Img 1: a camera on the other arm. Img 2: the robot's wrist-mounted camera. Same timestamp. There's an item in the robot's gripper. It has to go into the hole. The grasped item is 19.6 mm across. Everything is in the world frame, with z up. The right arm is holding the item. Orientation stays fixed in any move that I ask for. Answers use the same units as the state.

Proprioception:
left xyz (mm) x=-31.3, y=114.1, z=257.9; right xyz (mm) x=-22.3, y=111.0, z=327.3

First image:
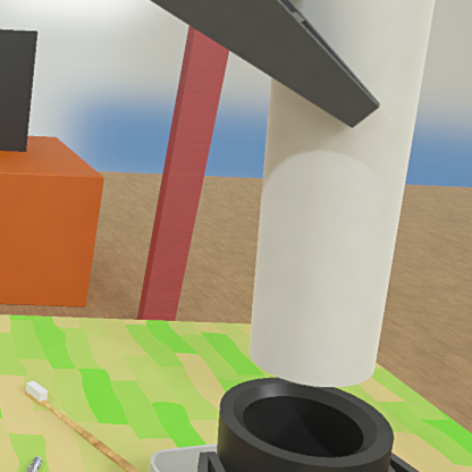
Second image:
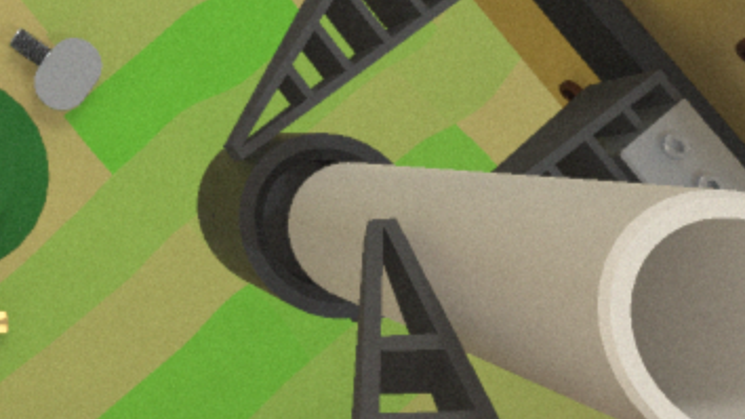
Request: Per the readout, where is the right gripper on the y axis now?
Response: 111.0 mm
